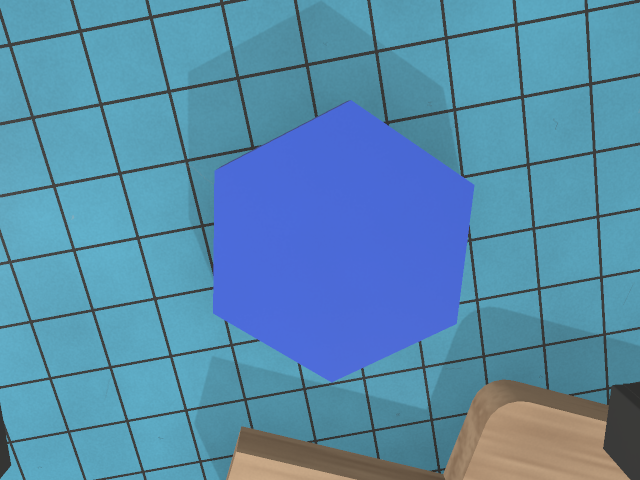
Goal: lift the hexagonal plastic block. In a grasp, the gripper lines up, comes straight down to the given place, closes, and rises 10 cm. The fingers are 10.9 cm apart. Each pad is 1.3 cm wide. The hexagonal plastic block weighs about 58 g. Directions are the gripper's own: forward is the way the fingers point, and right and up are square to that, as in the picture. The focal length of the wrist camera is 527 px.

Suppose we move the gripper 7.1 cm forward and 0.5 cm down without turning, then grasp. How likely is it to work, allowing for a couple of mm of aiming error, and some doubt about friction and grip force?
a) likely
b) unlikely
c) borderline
c

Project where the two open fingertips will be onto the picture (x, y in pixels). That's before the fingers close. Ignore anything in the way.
(134, 311) and (480, 304)

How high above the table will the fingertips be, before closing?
0.7 cm
